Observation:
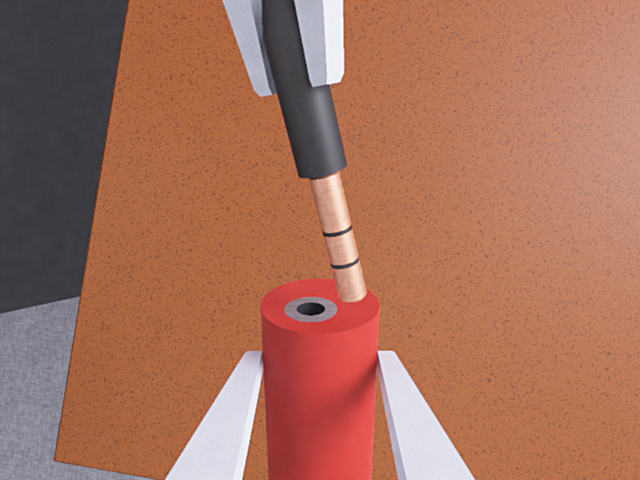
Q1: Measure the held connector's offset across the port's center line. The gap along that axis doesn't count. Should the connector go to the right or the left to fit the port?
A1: It should go to the left.

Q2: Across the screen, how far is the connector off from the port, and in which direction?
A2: 10 mm to the right

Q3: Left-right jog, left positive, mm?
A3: 10 mm

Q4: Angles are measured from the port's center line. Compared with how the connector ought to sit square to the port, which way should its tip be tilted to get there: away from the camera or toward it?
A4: Toward it

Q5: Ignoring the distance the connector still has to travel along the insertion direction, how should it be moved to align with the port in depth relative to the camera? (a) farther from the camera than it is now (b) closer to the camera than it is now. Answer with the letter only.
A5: a

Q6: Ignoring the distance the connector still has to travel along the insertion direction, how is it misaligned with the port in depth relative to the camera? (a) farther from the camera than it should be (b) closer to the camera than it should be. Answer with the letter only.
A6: b

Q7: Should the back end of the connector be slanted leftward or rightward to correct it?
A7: It should be slanted rightward.

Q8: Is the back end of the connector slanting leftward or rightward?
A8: It slants leftward.

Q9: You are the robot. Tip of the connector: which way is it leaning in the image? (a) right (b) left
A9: a
